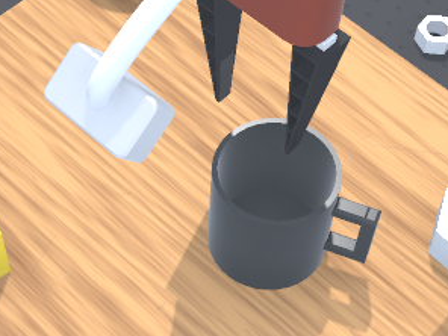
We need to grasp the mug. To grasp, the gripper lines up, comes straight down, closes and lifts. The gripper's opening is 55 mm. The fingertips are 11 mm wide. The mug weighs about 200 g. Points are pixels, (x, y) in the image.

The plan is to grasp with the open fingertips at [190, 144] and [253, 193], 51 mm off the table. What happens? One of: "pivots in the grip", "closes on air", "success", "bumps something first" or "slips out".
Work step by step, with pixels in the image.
Way in: clear.
The fingers overlap it by 29 mm from their tips.
Width at the pads: 5 mm
Once gripped, the pads press on it head-on.
Weight: about 200 g
Center of mass: [279, 214], 44 mm horizontally from the middle of where it's gripped
The pads can hold that.
Answer: success
